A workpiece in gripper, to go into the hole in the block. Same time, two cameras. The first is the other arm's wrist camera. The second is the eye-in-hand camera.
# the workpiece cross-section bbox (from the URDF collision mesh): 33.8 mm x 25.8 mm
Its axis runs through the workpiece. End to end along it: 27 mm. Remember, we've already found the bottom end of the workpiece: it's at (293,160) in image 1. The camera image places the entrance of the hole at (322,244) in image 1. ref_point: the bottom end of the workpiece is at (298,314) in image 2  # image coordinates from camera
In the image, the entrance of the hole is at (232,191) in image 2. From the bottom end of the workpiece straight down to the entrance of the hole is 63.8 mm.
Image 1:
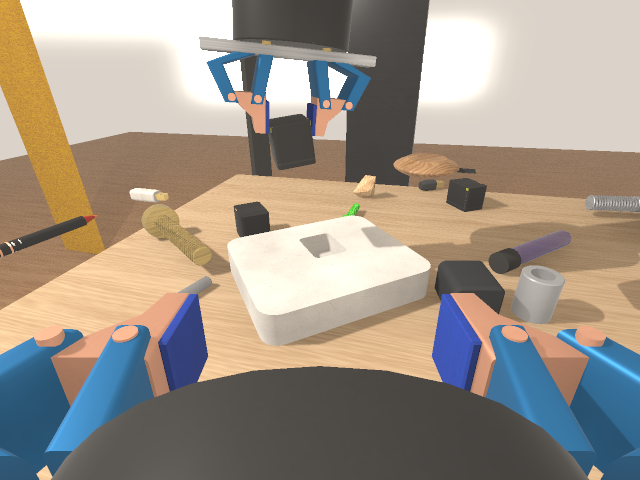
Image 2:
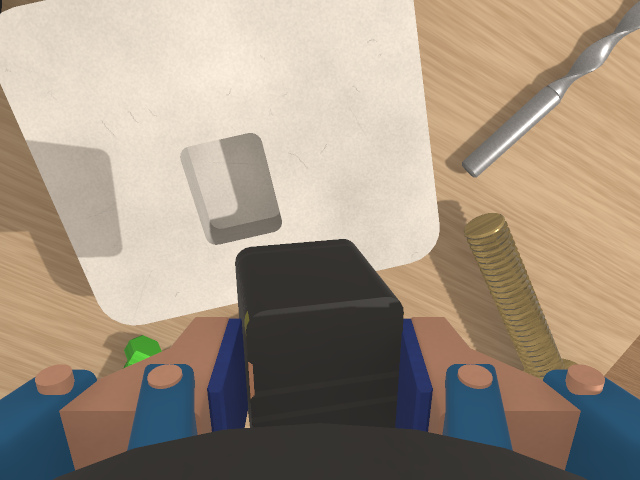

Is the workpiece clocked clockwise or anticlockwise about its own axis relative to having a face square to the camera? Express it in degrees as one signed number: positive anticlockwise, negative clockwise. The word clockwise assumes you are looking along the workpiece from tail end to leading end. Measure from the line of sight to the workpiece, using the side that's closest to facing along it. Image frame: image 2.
-17
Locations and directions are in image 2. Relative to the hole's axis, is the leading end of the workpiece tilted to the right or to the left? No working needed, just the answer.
Left
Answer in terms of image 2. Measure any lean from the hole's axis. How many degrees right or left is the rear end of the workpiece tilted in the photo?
7° right.
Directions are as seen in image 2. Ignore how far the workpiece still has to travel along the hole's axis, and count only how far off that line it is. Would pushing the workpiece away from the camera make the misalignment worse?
Yes
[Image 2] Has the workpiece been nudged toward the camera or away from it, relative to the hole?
Away from it
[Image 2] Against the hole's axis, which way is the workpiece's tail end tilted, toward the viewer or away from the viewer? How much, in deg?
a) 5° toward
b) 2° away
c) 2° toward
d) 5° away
c
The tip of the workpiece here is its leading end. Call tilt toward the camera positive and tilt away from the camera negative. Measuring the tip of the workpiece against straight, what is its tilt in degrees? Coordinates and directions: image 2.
-2°
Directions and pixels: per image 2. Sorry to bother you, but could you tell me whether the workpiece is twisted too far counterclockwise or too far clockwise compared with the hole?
Clockwise
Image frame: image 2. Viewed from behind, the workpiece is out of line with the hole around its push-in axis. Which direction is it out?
Clockwise
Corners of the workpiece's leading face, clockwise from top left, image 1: (272,157), (306,151), (317,163), (278,170)
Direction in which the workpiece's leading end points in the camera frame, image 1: [0.13, 0.86, 0.50]
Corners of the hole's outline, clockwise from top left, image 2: (177,149), (259,130), (284,229), (208,247)
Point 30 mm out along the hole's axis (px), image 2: (225,222)
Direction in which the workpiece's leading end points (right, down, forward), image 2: [-0.22, -0.35, 0.91]
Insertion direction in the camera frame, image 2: [-0.10, -0.38, 0.92]
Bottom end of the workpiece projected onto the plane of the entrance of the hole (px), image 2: (287,216)
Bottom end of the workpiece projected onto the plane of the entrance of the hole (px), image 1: (297,241)
